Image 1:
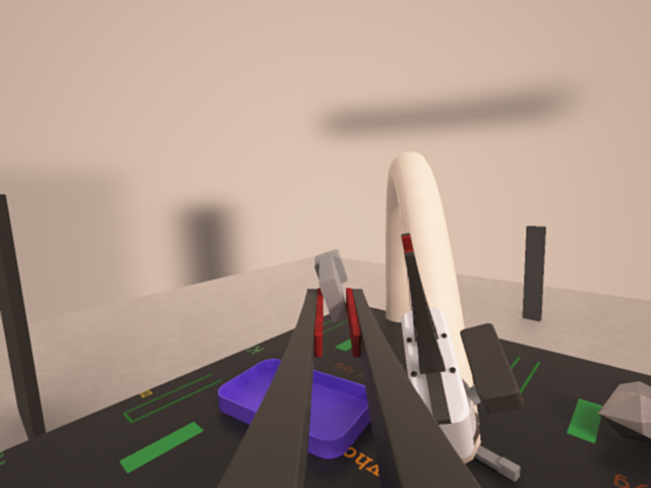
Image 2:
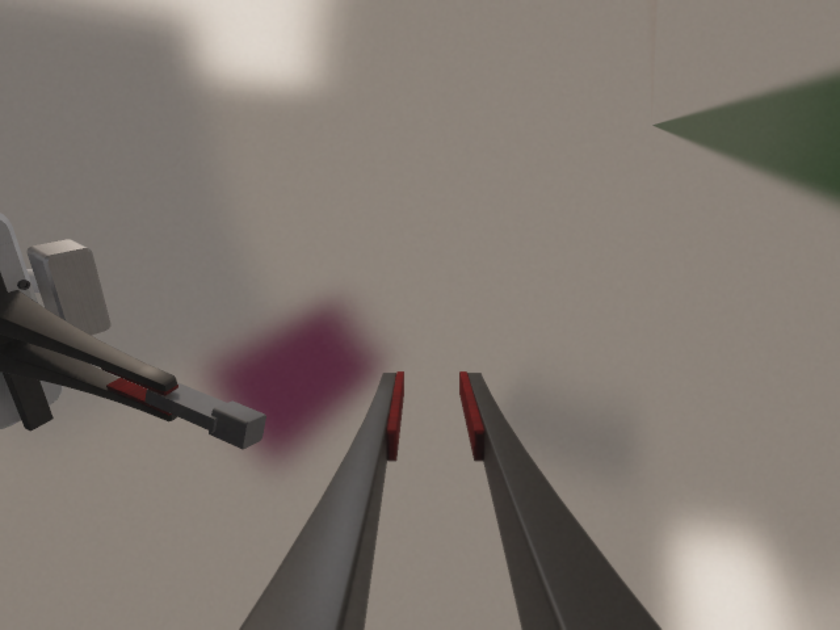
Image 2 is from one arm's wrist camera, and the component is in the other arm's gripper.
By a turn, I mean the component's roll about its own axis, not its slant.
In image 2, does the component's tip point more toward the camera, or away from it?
toward
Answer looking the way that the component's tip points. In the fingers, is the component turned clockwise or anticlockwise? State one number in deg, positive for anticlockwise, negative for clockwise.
19
